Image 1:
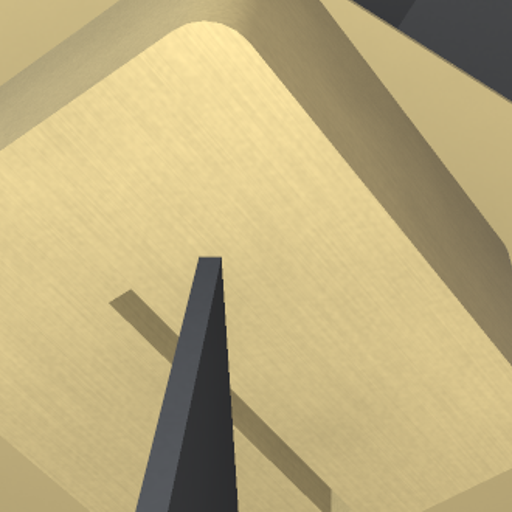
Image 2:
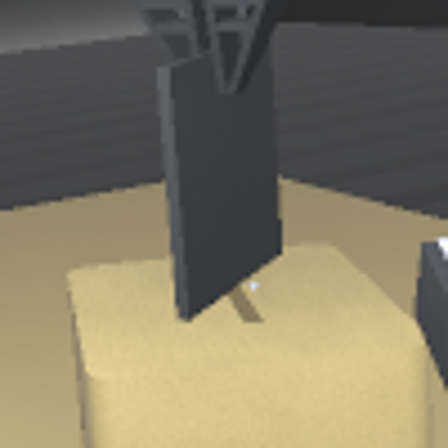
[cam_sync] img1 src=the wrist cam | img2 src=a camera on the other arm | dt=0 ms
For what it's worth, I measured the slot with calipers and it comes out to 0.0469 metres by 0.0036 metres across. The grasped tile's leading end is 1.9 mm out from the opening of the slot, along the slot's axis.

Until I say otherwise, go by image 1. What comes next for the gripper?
Turn the grasped tile 35° counterclockwise, as seen from its rear end. Move the grasped tile 2 mm right and 3 mm away from the camera. Then push it straight in.
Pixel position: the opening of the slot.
(238, 413)
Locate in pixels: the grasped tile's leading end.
(221, 406)
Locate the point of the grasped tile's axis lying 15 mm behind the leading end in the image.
(205, 501)
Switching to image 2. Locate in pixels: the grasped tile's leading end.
(233, 284)
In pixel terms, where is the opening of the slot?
(232, 288)
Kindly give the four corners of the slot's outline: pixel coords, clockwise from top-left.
(206, 261), (222, 259), (263, 321), (244, 323)
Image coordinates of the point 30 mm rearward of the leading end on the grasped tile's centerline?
(223, 141)
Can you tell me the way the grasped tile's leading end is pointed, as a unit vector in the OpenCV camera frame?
[0.09, 0.96, 0.25]
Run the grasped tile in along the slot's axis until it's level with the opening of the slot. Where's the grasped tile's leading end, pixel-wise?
(234, 293)
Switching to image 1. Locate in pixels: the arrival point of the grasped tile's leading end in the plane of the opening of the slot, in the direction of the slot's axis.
(223, 395)
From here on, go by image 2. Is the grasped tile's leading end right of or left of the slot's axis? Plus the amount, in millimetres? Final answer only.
0 mm
